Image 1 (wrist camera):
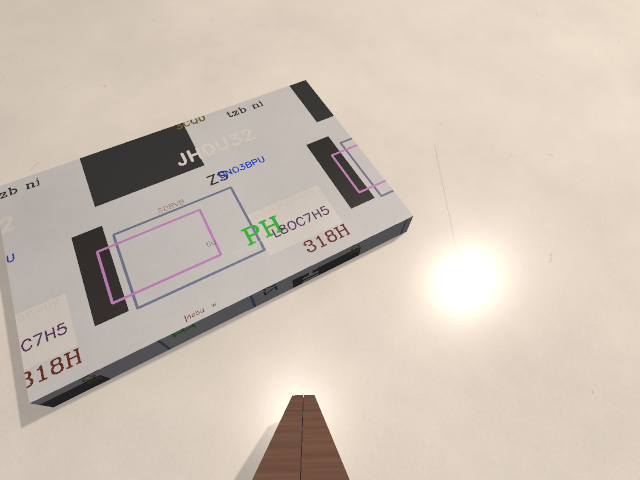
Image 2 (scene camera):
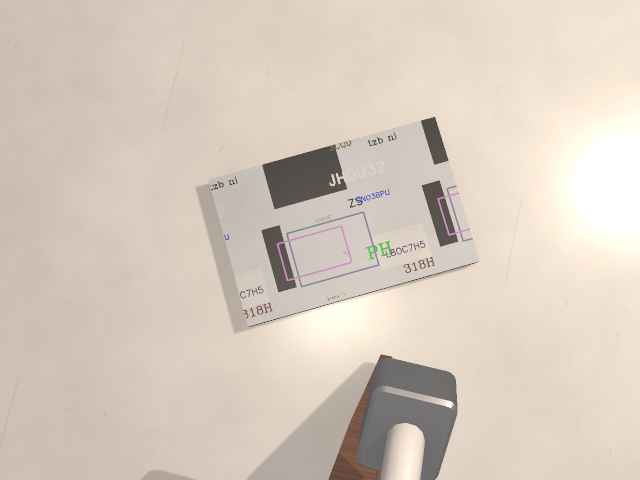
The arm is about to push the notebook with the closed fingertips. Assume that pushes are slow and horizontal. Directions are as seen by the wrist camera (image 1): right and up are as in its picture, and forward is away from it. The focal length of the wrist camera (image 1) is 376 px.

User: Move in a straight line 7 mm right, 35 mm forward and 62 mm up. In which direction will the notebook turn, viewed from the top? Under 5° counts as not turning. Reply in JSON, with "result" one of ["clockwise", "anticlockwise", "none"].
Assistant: {"result": "anticlockwise"}

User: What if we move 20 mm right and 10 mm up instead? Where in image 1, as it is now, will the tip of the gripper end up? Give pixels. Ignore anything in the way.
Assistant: (374, 381)

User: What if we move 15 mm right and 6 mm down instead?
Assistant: (357, 435)
